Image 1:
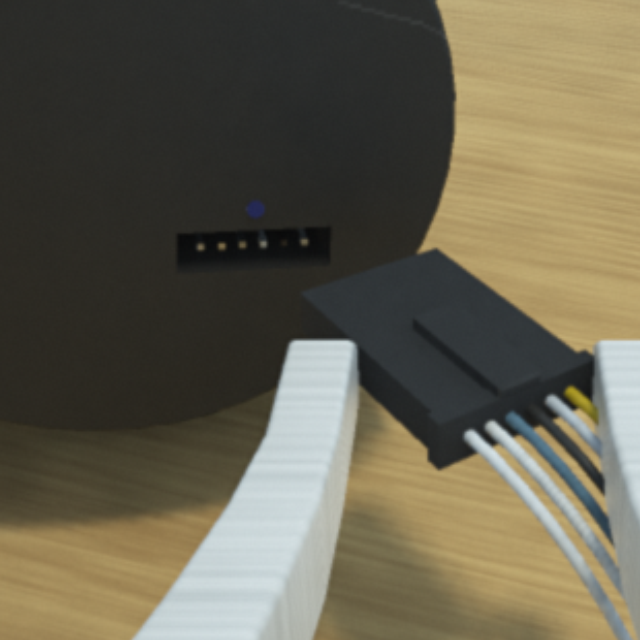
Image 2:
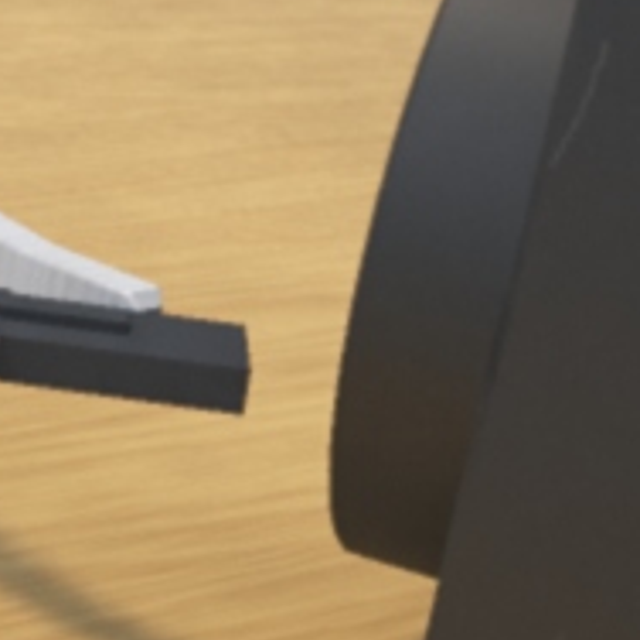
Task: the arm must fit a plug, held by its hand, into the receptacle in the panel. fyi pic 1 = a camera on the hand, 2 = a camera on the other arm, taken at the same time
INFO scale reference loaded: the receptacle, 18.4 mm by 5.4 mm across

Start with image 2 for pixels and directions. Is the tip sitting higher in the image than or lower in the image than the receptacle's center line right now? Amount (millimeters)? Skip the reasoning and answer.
Lower, 3 mm
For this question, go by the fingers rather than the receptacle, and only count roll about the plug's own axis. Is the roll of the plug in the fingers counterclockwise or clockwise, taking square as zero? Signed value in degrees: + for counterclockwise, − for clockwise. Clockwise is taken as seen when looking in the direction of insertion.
-2
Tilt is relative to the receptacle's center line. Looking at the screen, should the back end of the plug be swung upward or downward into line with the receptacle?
upward
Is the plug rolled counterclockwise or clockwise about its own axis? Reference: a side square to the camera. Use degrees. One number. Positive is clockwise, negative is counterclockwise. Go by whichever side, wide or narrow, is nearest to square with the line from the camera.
+16
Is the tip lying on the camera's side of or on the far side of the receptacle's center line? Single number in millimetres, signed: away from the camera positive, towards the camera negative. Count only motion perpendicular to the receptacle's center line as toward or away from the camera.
-11
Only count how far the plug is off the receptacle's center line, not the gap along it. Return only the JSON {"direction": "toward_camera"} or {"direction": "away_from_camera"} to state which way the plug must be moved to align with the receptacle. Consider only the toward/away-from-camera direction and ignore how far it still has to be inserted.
{"direction": "away_from_camera"}
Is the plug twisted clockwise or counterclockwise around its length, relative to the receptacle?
Counterclockwise
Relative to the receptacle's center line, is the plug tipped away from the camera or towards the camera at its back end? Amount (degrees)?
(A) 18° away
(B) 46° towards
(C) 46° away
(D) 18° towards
D
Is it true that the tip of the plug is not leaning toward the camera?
Yes
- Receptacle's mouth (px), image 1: [254, 250]
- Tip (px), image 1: [369, 287]
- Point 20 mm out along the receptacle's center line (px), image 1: [279, 334]
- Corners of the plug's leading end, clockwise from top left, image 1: [298, 291], [434, 246], [434, 282], [300, 329]
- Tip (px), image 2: [245, 368]
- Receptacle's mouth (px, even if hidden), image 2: [383, 374]
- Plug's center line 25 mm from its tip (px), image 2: [13, 336]
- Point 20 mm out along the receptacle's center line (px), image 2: [212, 328]
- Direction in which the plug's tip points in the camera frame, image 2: [0.99, 0.14, -0.08]
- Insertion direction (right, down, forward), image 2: [0.88, 0.27, -0.38]
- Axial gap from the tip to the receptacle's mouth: 12 mm
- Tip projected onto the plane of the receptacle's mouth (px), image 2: [356, 399]
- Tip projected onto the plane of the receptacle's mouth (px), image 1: [348, 239]
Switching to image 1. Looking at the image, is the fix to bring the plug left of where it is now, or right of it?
The fix is to bring it left.
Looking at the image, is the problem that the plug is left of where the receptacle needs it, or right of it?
It's right of it.
